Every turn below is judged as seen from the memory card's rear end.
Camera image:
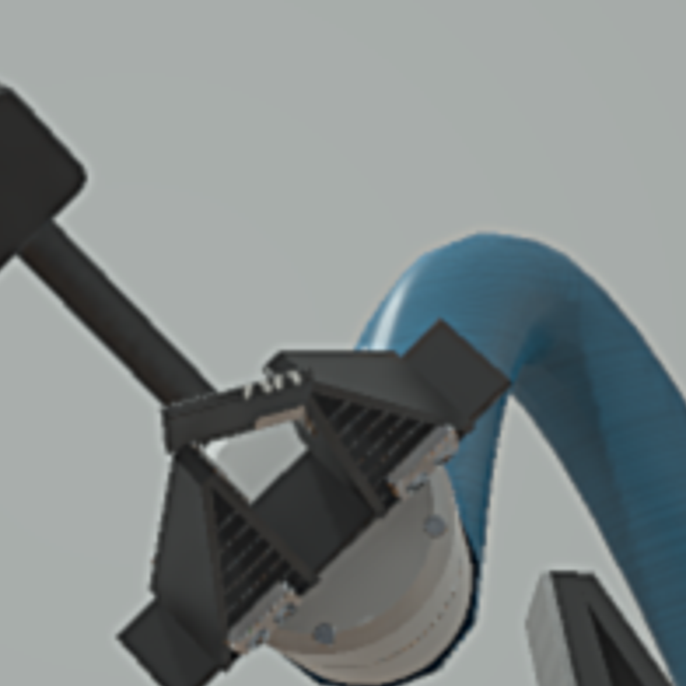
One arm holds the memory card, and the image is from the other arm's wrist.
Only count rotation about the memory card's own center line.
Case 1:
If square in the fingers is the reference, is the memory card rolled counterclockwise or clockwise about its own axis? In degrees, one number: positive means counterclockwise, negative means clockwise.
28
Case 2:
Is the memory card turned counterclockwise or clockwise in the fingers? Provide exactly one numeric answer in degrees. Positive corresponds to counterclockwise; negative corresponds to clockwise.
28
